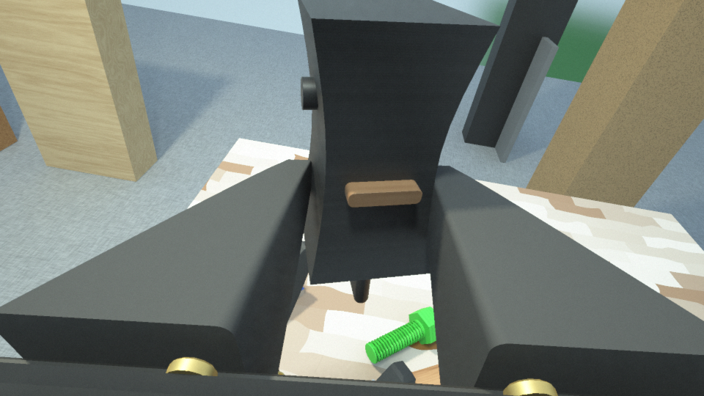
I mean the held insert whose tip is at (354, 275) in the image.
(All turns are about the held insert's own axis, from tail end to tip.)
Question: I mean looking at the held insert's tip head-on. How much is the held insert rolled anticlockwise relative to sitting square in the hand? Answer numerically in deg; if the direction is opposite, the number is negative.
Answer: -14
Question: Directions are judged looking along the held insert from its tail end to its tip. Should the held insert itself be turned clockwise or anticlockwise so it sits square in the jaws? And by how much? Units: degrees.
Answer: clockwise, 14°
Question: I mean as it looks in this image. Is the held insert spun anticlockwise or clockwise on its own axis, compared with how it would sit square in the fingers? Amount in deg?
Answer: anticlockwise, 14°
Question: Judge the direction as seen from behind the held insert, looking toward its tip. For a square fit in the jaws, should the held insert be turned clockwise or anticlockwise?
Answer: clockwise
